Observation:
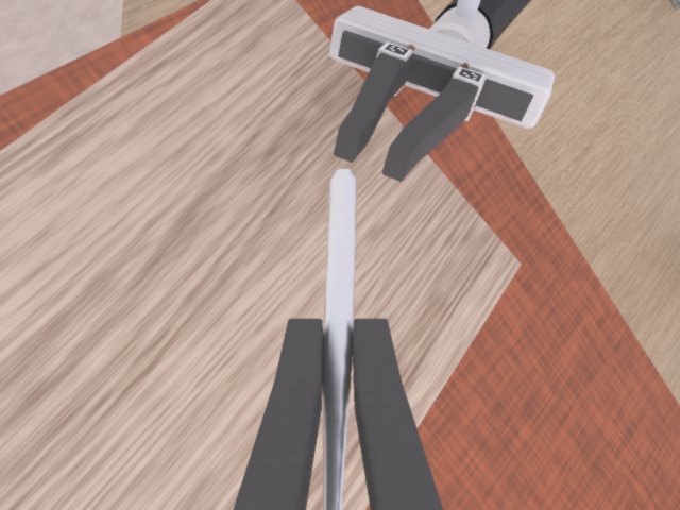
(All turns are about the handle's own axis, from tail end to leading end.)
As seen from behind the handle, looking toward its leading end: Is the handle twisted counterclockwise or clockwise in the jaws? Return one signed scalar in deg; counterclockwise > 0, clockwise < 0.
13
